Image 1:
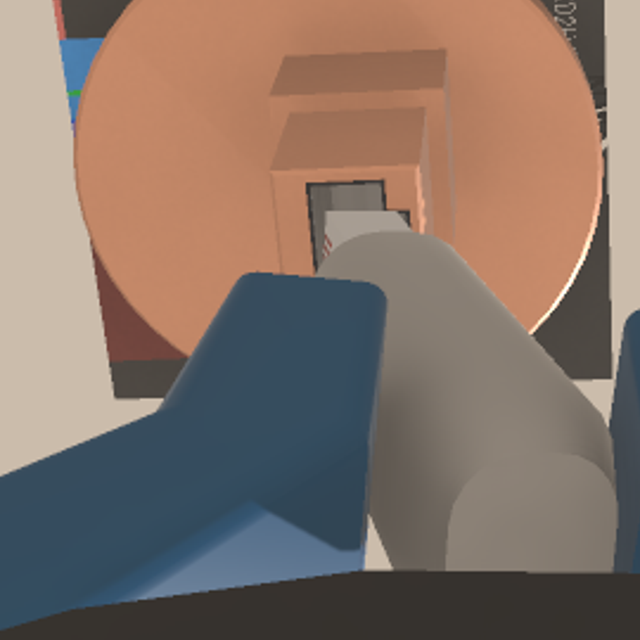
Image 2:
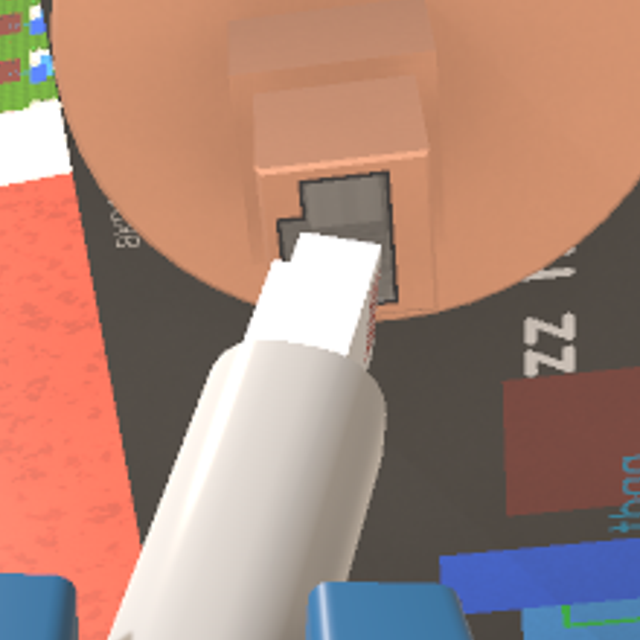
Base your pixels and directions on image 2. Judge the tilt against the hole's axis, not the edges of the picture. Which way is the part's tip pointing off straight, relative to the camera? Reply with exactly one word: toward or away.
toward
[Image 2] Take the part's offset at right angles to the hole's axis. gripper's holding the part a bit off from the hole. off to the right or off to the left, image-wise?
to the left
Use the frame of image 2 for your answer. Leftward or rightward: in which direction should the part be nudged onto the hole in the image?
Rightward
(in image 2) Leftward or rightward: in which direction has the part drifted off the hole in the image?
Leftward
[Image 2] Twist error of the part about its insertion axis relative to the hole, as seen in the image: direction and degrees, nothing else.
clockwise 9°
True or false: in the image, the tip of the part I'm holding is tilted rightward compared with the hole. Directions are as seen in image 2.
True
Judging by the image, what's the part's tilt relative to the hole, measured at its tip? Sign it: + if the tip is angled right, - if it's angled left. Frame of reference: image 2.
16°
